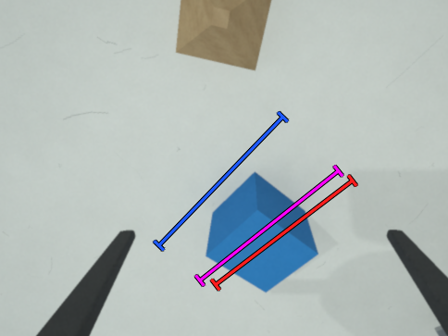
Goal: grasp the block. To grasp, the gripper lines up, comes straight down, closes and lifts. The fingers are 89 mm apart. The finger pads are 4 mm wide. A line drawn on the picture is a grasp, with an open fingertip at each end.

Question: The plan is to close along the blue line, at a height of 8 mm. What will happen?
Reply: The fingers miss it, and close on air.
